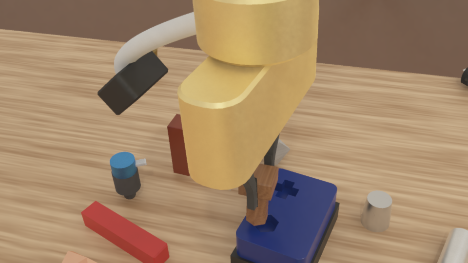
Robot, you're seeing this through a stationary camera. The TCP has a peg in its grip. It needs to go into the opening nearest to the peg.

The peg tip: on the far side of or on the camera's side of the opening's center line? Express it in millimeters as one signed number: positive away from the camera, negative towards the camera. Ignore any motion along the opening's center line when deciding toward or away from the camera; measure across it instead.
-1.0
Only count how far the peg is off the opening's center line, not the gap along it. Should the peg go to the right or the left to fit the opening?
It should go to the right.
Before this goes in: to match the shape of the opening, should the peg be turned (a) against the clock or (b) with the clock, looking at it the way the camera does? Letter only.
b
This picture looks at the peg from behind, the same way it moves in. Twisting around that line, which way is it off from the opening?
Counterclockwise.
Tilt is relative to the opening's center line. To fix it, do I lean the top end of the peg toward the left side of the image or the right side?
Left side
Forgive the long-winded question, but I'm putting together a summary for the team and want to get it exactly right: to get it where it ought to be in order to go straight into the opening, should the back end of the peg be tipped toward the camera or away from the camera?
Toward
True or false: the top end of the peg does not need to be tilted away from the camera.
True
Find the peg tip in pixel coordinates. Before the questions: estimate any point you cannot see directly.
(256, 218)
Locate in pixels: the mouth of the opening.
(265, 222)
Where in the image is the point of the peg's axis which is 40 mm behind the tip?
(258, 179)
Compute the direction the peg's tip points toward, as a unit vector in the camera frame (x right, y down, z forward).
[-0.01, 0.84, 0.55]
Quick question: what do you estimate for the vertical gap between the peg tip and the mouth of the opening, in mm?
5.8 mm
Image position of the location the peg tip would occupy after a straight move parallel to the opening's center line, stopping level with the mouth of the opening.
(256, 223)
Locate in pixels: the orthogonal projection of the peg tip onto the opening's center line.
(265, 218)
